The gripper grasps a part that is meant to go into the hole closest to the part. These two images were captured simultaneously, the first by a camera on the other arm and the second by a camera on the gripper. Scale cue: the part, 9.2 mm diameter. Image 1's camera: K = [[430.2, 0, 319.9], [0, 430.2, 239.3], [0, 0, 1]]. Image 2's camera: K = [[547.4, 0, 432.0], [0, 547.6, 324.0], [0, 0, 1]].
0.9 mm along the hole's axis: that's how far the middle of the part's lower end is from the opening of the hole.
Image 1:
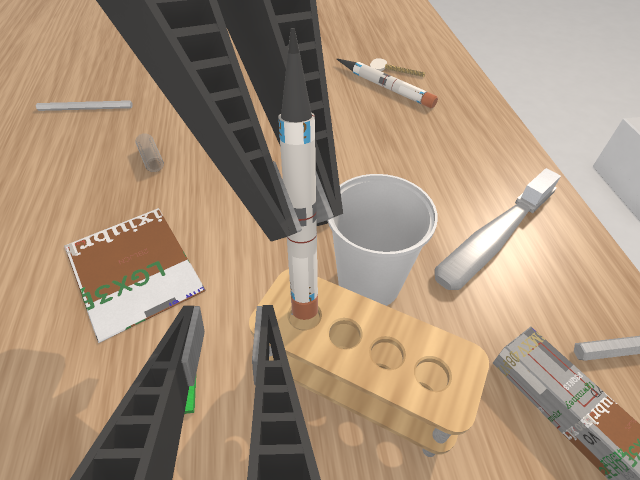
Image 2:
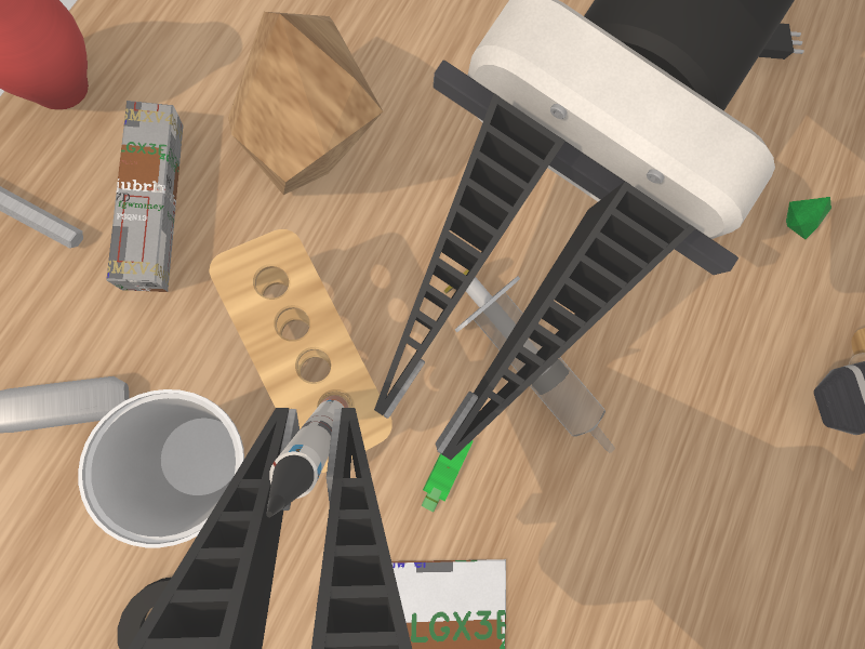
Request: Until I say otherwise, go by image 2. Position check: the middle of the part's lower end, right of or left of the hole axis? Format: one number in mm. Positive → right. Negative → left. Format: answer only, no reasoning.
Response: -0.5
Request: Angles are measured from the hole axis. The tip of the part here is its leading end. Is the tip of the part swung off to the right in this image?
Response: Yes.
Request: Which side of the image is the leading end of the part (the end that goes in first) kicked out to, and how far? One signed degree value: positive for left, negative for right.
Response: -7°
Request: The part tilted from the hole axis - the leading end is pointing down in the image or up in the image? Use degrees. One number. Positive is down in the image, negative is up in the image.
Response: -12
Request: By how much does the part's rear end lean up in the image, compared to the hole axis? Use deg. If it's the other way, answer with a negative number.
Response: -12
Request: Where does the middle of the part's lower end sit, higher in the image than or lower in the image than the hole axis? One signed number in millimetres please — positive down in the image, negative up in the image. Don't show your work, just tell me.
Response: 0.4
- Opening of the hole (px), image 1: [304, 314]
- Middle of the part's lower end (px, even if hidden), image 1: [305, 312]
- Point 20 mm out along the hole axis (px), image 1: [303, 282]
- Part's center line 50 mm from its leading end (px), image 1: [299, 187]
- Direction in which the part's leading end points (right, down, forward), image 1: [0.01, 0.80, 0.59]
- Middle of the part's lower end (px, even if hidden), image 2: [334, 409]
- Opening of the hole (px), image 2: [335, 407]
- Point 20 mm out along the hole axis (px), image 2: [336, 406]
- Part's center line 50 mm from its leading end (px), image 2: [310, 448]
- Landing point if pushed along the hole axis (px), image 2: [334, 409]
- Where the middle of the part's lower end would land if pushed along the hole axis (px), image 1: [305, 313]
